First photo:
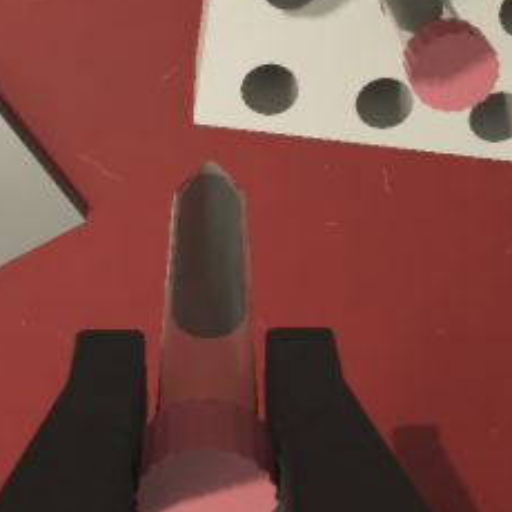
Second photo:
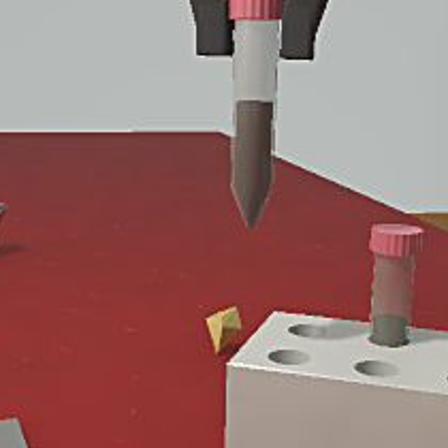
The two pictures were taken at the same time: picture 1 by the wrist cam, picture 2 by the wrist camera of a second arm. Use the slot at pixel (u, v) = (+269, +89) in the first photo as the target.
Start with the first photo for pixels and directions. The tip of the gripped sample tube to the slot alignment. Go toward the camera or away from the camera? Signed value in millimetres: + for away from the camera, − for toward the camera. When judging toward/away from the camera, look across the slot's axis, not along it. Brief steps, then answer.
The first photo: tip at (209, 168), slot at (269, 89)
The second photo: tip at (250, 225), slot at (289, 357)
Let g be the gap along the axis, d the offset away from the first photo's camera, and s the offset to the right in the first photo
s ≈ -14.4 mm
In the first photo it looks 14.0 mm out along the axis: 0.47 g + 0.88 d + 0.06 s = 14.0
In the second photo it looks 42.1 mm out along the axis: 0.94 g - 0.35 d - 0.01 s = 42.1
Solving: g = 42.5 mm, d = -5.8 mm
So: 5.8
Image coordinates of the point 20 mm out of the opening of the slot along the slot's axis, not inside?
(275, 131)
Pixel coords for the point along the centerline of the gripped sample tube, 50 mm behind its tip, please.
(207, 359)
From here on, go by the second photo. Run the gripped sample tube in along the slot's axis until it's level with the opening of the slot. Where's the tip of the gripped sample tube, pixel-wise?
(247, 348)
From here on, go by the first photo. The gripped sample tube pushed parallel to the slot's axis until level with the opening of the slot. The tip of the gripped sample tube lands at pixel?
(210, 72)
